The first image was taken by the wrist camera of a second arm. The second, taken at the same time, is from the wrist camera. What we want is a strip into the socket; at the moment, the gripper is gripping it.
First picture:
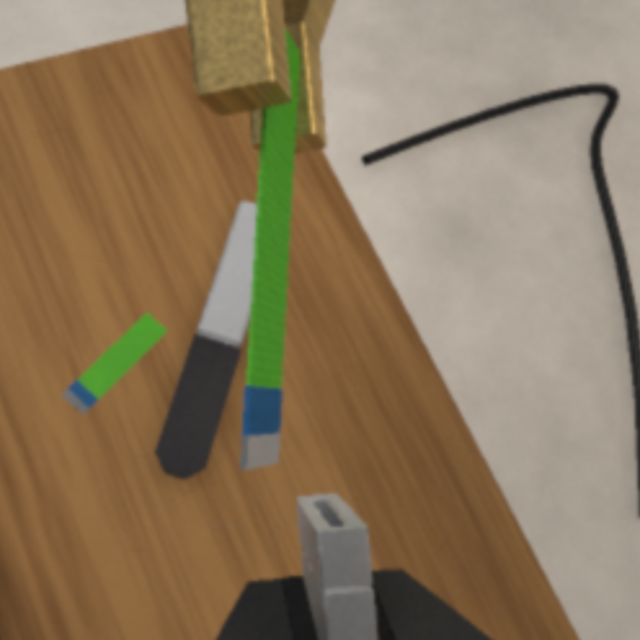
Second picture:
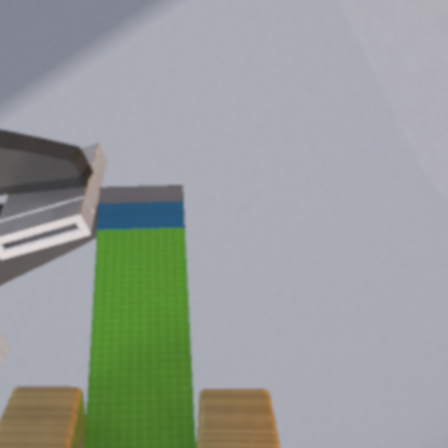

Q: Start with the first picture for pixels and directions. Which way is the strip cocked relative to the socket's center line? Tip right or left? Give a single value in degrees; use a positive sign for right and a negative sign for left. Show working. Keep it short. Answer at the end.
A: Tip at [260, 465]
50 mm back along its center line: [282, 84]
If it were straight, that would be at [226, 79]
The difference has a component of 54.9 px right
At about 7.71 px/mm, that's 54.9 / 7.71 = 7.1 mm
Its rear end leans asin(7.1 / 50) = 8° that way, so its tip points left
Answer: -8
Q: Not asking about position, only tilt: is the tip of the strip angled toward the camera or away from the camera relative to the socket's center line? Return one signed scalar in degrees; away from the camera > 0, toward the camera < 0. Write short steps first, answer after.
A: If it were straight, the strip would be seen about 82° from end-on
It's seen about 85° from end-on
Its rear end leans 85 - 82 = 3° away from the camera, so its tip points toward the camera
Answer: -3
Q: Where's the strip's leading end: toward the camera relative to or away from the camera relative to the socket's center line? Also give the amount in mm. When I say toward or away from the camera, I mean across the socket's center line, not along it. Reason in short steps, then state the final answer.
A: The first picture: tip at [260, 465], socket at [327, 510]
The second picture: tip at [141, 187], socket at [40, 237]
Let g be the gap along the axis, d the offset away from the first picture's camera, and s the offset to the right in the first picture
s ≈ -7.0 mm
In the first picture it looks 6.0 mm out along the axis: 0.98 g + 0.2 d + 0.01 s = 6.0
In the second picture it looks 13.4 mm across the axis (right is positive): 0.83 d + 0.56 s = 13.4
Solving: g = 1.9 mm, d = 20.9 mm
Answer: away, 20.9 mm
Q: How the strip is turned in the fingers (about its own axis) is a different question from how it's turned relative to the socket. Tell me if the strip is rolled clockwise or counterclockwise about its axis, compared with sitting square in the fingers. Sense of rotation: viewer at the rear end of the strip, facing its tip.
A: clockwise
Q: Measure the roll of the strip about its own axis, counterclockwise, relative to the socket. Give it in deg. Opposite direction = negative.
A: -21
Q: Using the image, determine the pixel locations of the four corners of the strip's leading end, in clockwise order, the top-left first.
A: [239, 469], [272, 462], [278, 462], [246, 470]
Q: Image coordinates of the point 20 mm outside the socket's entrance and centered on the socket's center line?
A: [309, 310]
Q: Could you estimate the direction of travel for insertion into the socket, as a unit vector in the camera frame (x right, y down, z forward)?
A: [0.09, 1.00, -0.03]
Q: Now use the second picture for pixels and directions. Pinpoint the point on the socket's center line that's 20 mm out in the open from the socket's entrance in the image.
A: [15, 316]
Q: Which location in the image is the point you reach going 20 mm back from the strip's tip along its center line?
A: [141, 277]
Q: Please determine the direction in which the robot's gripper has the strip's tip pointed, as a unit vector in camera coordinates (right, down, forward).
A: [-0.05, -0.61, 0.79]
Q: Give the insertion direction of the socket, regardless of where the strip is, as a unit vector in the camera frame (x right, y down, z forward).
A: [0.04, -0.51, 0.86]
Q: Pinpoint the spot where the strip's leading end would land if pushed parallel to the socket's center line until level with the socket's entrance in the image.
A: [142, 181]
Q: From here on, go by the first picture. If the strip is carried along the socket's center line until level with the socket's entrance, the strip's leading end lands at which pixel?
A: [261, 481]
